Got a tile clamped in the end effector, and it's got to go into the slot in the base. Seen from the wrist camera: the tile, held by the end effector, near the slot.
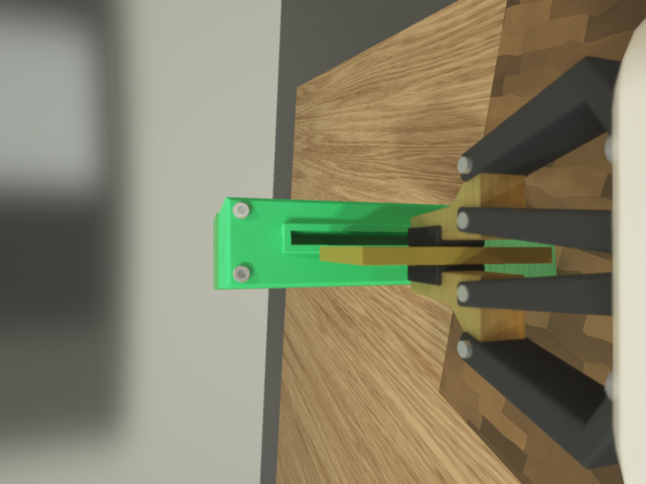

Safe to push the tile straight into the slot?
Not yet. Tilt the tile's tail end 5° toward the top of the picture, pivoting on its leading end. Shift the tile 8.2 mm toward the top of the picture and 7.5 mm toward the viewer. Then slide it straight in.

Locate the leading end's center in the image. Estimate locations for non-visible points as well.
(400, 253)

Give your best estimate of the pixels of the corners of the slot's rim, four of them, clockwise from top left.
(290, 230), (442, 232), (443, 245), (291, 245)

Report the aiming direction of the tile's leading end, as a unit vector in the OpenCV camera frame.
[-0.29, 0.01, 0.96]

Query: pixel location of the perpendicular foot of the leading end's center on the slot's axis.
(379, 236)

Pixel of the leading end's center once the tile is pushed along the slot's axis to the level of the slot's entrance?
(391, 254)

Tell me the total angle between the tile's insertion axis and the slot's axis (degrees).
5°
